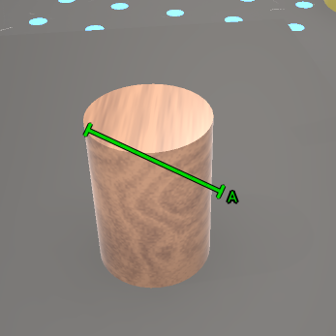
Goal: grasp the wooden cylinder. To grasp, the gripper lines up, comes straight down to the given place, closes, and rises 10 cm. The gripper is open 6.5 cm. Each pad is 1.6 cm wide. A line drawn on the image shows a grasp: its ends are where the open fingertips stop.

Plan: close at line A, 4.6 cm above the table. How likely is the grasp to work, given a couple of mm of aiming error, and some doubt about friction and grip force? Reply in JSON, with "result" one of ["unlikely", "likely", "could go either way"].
{"result": "likely"}
